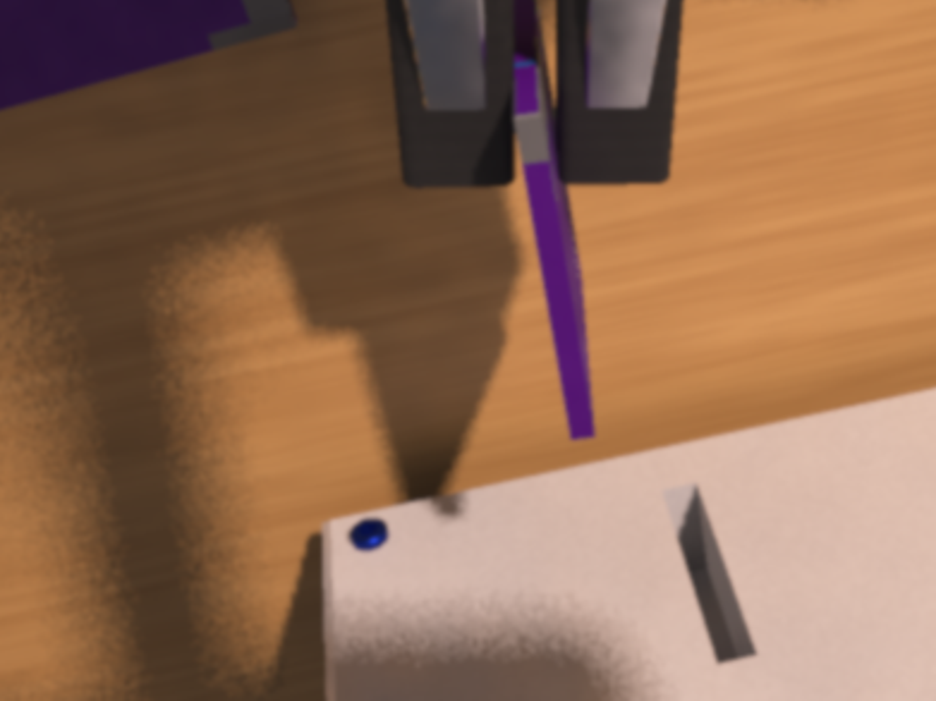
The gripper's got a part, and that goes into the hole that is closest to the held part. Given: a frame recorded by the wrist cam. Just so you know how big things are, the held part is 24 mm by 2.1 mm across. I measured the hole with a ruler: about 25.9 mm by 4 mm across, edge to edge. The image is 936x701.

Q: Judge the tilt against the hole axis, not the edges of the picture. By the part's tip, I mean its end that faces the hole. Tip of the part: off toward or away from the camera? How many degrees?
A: Away, 2.1°
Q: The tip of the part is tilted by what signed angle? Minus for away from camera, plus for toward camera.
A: -2.1°
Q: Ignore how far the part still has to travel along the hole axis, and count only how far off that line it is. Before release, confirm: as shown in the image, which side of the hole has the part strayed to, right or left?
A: Left
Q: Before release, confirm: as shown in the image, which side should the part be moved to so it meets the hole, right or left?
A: Right
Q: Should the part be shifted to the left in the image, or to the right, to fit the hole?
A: It should be shifted to the right.
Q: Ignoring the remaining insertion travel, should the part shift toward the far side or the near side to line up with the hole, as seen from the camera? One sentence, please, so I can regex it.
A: It should shift toward the far side.
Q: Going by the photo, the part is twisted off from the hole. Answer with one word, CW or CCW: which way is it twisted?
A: CW
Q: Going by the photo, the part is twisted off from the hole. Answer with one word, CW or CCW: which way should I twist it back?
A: CCW
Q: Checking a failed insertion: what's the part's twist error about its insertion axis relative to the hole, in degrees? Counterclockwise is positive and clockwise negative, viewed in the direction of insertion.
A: -6.9°
